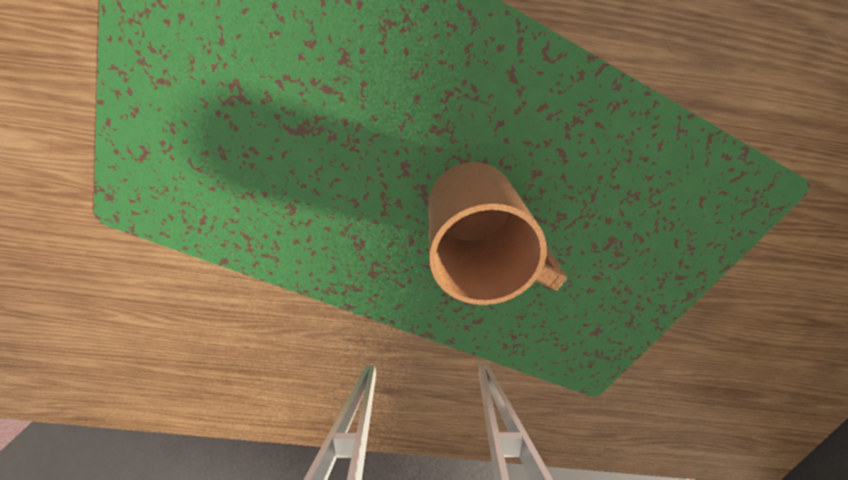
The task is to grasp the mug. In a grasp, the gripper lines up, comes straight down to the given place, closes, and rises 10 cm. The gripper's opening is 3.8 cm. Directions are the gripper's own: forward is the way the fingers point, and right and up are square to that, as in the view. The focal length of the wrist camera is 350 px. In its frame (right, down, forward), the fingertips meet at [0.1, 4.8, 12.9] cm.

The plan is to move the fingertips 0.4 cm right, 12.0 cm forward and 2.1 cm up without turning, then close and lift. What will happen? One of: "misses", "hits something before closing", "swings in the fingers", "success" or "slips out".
hits something before closing
